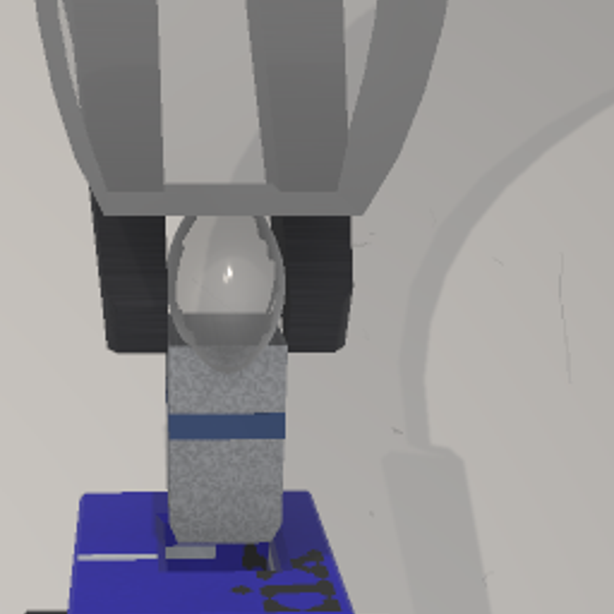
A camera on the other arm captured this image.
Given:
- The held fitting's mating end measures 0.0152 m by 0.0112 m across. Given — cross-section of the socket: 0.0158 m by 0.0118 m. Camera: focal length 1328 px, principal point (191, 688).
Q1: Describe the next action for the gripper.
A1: It's lined up and straight, so guide it straight in.
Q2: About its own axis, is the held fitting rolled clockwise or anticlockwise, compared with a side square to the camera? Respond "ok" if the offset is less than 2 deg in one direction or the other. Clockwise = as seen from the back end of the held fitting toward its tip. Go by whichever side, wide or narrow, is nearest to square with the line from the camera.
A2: anticlockwise
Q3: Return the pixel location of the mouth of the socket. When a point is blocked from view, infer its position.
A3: (220, 540)
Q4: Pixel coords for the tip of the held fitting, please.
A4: (220, 521)
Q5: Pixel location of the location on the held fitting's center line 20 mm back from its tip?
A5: (223, 330)
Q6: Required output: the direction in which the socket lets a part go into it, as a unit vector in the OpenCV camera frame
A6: [0.00, 0.89, 0.46]
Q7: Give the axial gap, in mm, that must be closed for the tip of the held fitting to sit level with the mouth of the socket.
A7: 2.1 mm
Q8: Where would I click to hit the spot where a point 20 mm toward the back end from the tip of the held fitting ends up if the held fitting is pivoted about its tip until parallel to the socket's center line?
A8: (222, 330)
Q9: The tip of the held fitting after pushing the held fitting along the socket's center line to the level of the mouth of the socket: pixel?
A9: (220, 539)
